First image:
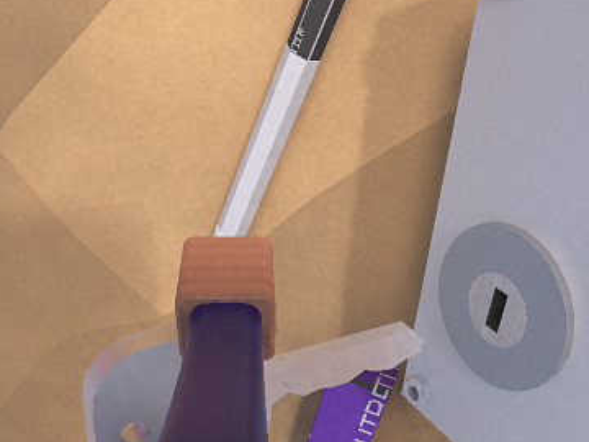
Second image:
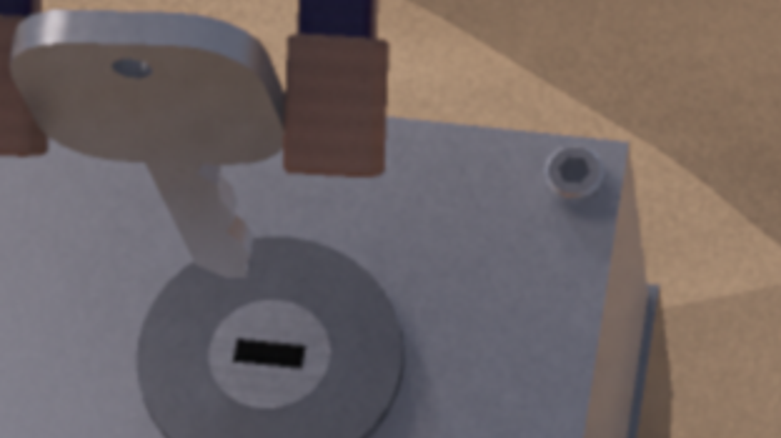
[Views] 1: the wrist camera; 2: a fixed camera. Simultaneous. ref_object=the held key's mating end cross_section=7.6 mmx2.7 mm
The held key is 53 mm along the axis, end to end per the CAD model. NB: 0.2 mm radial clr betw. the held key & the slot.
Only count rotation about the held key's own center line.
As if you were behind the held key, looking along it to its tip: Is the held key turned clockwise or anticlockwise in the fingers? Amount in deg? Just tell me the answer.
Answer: 0°
